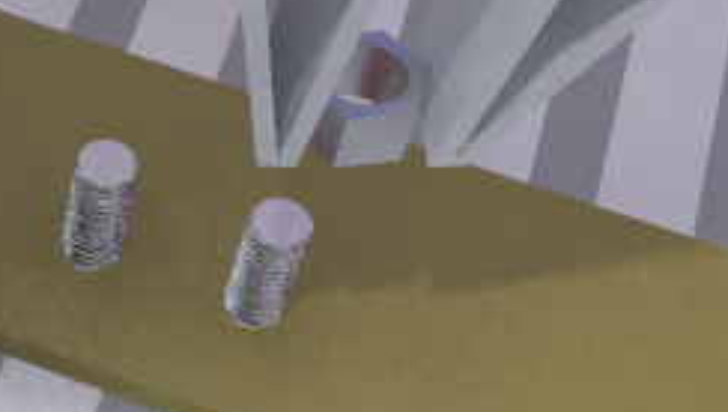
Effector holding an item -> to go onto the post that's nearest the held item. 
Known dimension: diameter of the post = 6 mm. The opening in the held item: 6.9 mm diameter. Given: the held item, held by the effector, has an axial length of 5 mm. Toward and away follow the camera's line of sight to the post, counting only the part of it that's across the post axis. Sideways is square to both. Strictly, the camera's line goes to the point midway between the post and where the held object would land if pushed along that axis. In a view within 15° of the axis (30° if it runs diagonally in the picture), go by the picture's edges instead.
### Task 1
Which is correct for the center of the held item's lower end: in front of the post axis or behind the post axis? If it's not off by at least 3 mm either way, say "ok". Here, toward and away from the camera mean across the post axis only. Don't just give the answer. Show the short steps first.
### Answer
Leading end at (349, 125), post at (281, 221)
Gap along the axis ≈ 17.6 mm
Pushed straight on, it lands at (297, 263)
Its miss has a component of 35.5 px toward the viewer
Scale that way ≈ 8.61 px/mm
Offset = 35.5 / 8.61 = 4.1 mm
Answer: in front
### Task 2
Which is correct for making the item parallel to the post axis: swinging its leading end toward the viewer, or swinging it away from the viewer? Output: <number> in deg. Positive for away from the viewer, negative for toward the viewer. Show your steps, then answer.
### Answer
If it were straight, the item would be seen about 45° from end-on
It's seen about 50° from end-on
Its top leans 50 - 45 = 5° away from the viewer, so its leading end points toward the viewer
Answer: 5
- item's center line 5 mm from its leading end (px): (364, 75)
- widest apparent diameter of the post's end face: 64 px
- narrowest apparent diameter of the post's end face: 48 px
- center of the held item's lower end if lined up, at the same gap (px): (330, 79)
